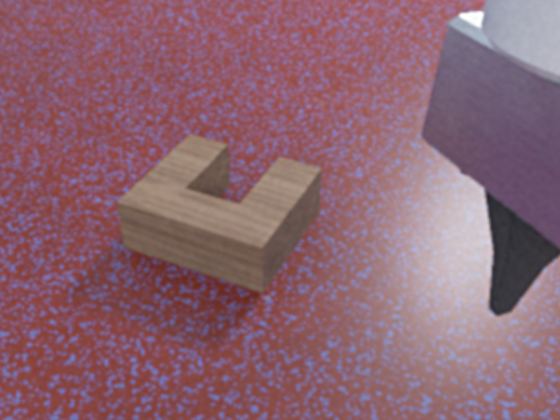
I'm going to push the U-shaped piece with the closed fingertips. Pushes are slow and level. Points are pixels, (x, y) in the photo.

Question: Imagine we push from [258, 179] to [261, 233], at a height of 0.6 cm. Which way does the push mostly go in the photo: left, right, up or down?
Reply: down

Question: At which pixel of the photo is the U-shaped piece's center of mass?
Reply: [219, 211]

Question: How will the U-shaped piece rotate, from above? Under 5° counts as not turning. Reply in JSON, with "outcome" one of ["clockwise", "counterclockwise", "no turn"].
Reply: {"outcome": "clockwise"}
